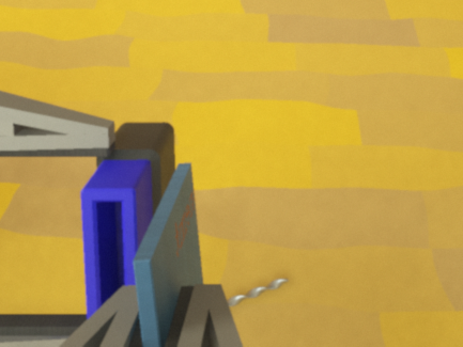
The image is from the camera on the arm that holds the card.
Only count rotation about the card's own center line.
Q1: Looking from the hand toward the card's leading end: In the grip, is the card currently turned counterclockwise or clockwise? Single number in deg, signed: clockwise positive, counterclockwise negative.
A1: -4
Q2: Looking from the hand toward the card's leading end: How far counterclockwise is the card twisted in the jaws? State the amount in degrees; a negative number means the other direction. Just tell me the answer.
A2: 4
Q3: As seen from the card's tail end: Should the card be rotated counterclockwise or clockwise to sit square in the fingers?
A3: clockwise
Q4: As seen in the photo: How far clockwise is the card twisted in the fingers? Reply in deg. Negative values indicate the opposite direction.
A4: -4
